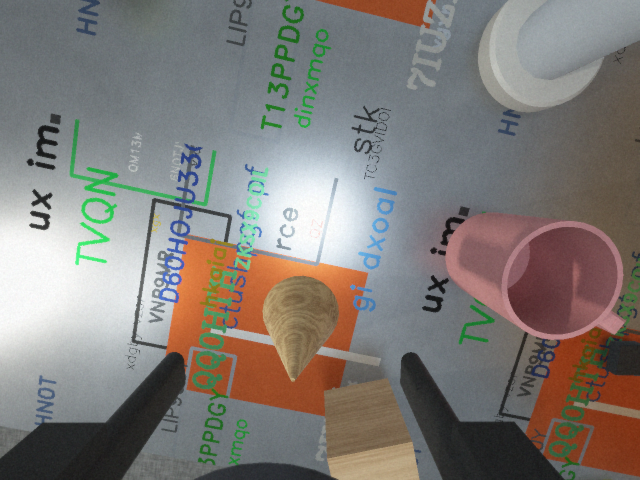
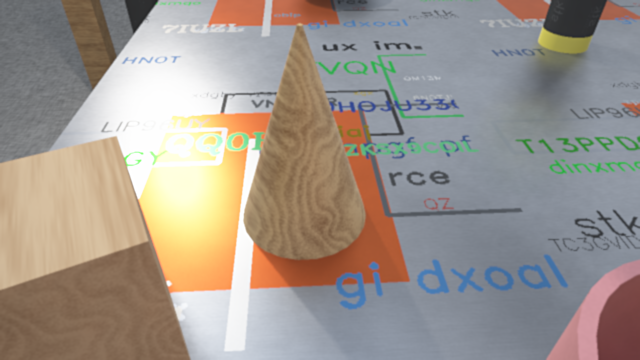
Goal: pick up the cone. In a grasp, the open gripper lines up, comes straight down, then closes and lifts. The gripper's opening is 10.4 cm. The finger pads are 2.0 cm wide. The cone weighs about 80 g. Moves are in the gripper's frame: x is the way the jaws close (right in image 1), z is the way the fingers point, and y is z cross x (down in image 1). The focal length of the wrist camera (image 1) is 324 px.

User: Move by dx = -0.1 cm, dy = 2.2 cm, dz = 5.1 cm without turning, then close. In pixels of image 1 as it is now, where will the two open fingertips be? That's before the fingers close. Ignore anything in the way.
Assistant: (216, 358) and (376, 358)

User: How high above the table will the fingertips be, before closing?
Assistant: 8.1 cm

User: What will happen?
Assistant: It's held firmly, and lifts cleanly.
